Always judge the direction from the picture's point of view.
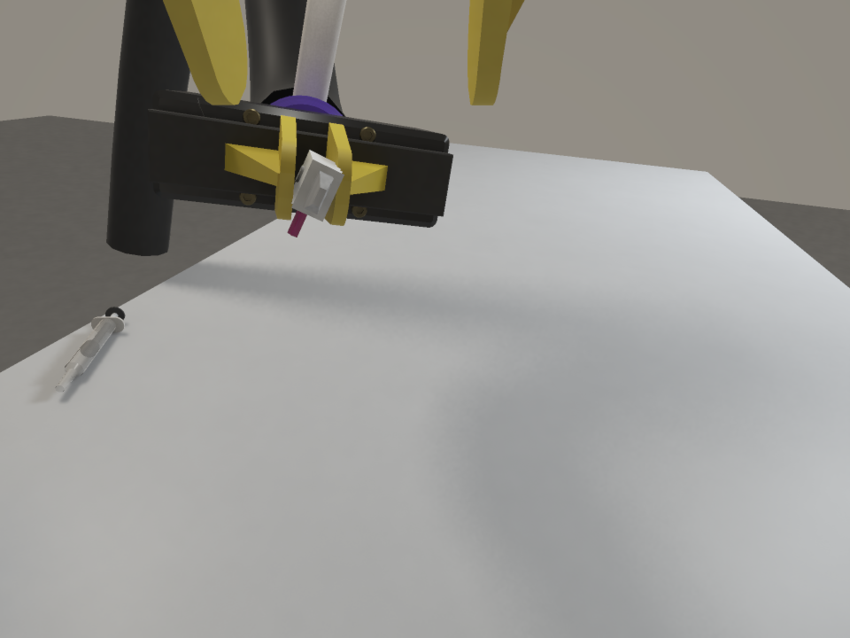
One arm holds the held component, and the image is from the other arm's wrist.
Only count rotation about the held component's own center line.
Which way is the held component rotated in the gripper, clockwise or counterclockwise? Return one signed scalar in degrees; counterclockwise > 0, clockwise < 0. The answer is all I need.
-19
